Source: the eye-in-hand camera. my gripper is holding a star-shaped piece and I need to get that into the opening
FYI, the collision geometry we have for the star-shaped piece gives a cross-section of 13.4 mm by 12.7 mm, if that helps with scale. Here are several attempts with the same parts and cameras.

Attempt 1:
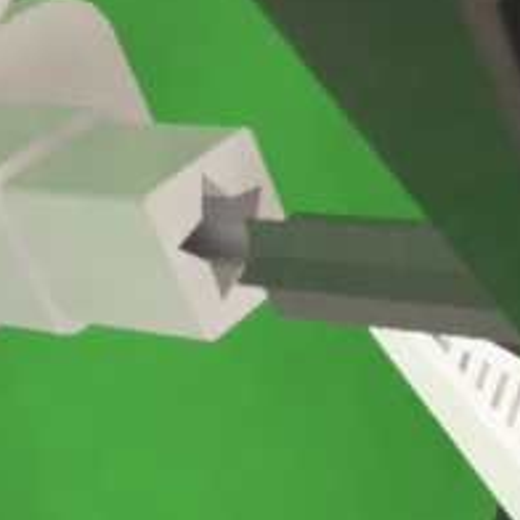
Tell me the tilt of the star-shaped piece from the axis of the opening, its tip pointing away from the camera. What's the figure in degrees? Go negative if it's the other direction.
2.2
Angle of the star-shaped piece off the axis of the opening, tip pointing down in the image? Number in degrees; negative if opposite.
0.7
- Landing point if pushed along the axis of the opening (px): (206,253)

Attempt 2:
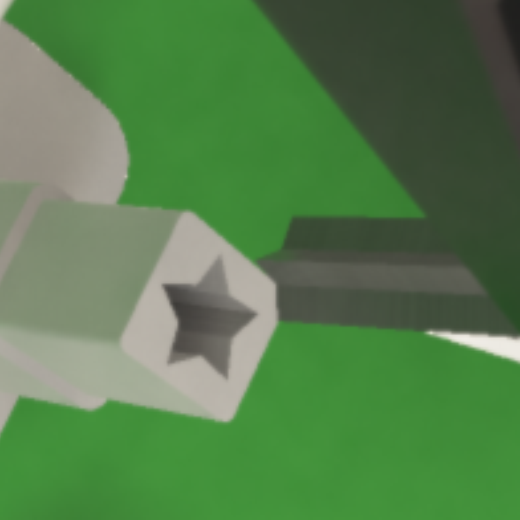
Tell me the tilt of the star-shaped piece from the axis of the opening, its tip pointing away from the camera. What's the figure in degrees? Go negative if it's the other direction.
4.7
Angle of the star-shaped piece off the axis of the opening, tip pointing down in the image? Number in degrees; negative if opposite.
2.6
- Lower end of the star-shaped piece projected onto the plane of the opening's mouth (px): (235,265)

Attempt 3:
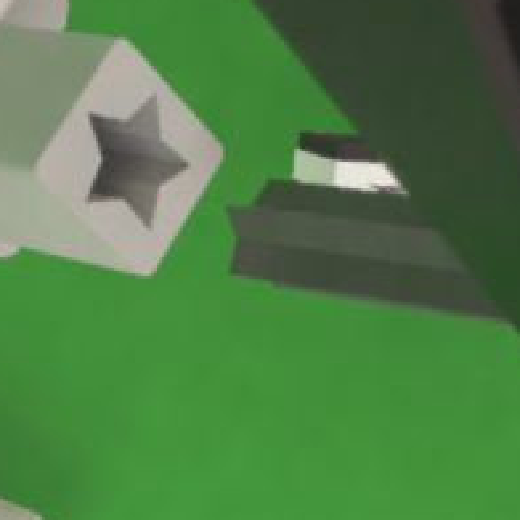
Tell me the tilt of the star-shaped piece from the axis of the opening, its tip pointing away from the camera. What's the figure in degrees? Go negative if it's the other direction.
-1.2
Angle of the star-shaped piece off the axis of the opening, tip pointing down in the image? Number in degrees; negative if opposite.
2.6
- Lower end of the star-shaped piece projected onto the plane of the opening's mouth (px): (192,220)
